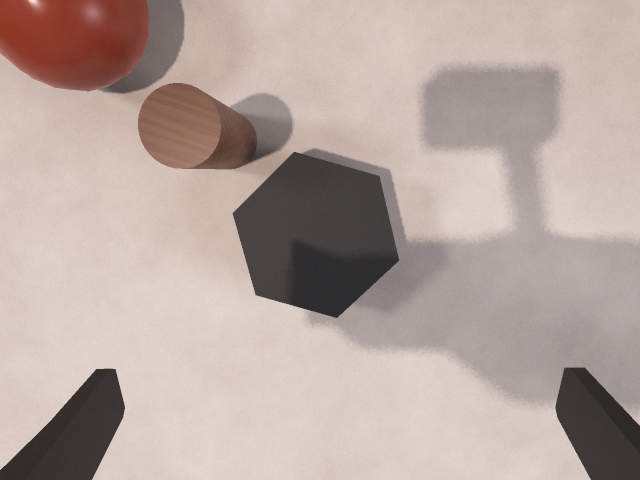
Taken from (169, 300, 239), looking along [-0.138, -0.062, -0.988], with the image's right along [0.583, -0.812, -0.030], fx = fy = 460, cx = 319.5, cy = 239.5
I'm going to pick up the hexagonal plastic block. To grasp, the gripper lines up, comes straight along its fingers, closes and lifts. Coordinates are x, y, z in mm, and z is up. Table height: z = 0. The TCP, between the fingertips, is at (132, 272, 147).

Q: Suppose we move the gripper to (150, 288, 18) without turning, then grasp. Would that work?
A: Yes.

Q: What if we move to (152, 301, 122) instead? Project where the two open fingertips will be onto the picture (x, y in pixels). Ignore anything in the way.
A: (109, 224) and (472, 219)

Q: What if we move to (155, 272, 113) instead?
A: (217, 272) and (552, 269)

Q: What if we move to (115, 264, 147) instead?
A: (112, 468) and (539, 470)

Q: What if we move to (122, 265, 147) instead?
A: (122, 443) and (553, 445)
